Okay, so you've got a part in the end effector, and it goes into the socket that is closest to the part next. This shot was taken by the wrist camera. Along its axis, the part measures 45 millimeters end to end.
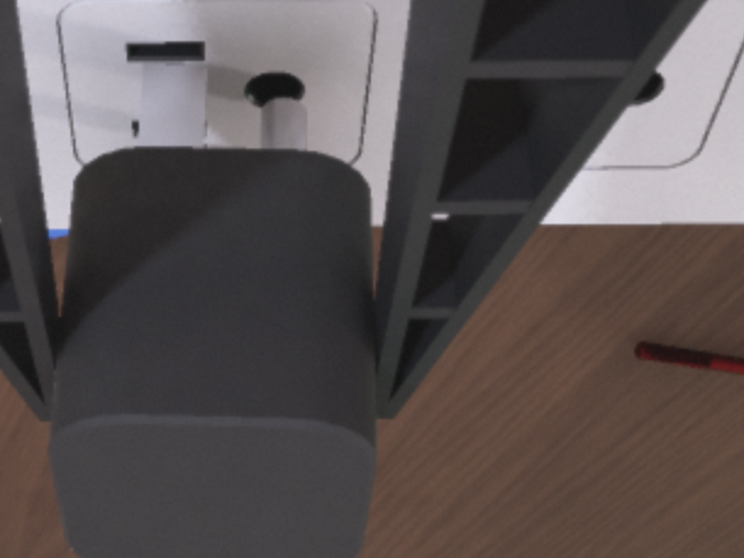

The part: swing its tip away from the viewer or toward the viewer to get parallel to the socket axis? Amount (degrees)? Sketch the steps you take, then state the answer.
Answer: If it were straight, the part would be seen about 52° from end-on
It's seen about 51° from end-on
Its rear end leans 52 - 51 = 1° toward the viewer, so its tip points away from the viewer
=> 1° toward

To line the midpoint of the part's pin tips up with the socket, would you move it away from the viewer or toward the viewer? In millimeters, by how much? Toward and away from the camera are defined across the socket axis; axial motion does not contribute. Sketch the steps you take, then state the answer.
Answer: Tip at (226, 107), socket at (217, 91)
Gap along the axis ≈ 1.5 mm
Pushed straight in, it lands at (226, 96)
Its miss has a component of 5.2 px away from the viewer
Scale that way ≈ 6.07 px/mm
Offset = 5.2 / 6.07 = 0.9 mm
=> 0.9 mm toward

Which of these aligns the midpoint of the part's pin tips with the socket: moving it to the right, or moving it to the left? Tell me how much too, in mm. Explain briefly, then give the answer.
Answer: Tip at (226, 107), socket at (217, 91)
Gap along the axis ≈ 1.5 mm
Pushed straight in, it lands at (226, 96)
Its miss has a component of 9.2 px to the right
Scale that way ≈ 9.72 px/mm
Offset = 9.2 / 9.72 = 0.9 mm
=> 0.9 mm left

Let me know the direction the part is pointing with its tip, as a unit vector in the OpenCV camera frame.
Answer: [0.03, -0.85, 0.52]

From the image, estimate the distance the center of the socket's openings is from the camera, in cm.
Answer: 17.3 cm

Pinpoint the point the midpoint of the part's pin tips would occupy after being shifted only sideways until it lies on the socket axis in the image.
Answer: (217, 102)
